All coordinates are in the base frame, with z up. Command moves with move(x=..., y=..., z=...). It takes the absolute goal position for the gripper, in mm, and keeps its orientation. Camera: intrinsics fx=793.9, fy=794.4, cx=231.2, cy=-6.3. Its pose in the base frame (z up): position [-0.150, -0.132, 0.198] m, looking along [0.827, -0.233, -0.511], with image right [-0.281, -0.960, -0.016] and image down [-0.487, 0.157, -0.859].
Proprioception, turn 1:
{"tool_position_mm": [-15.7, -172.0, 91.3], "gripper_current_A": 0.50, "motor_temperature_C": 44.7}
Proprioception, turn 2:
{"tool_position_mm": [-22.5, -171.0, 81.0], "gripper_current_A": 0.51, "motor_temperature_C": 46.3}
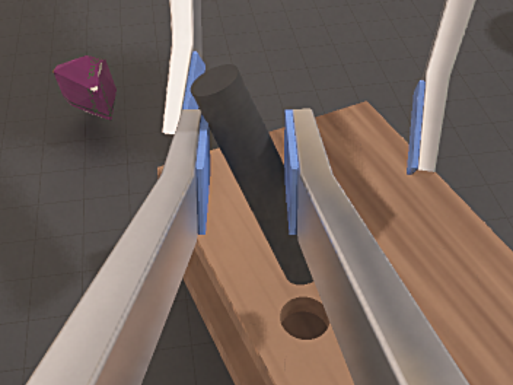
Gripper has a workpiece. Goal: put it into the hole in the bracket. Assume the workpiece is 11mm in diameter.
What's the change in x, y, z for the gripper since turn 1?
[-6.8, 1.0, -10.3]
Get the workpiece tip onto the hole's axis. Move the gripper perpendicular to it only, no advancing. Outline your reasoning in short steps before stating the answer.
Now at [-22.5, -171.0, 81.0]
Move by [-0.9, 0.2, 0.0]
x: -22.5 - 0.9 = -23.4
y: -171.0 + 0.2 = -170.8
z: 81.0 + 0.0 = 81.0
Answer: move(x=-23.4, y=-170.8, z=81.0)
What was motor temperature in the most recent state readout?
46.3 C
